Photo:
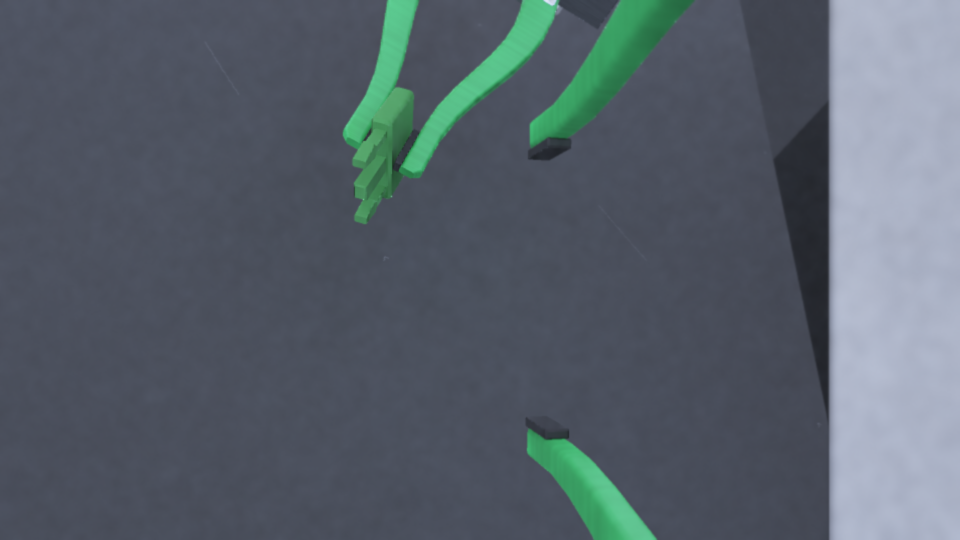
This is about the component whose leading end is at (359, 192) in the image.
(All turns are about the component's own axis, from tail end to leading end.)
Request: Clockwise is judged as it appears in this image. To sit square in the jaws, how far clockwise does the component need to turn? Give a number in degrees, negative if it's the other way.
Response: +18

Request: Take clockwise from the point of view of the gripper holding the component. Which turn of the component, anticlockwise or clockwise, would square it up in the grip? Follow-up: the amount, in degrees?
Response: 18 degrees anticlockwise

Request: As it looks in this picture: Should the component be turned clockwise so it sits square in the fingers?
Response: yes

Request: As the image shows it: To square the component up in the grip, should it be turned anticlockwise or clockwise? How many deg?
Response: 18 degrees clockwise
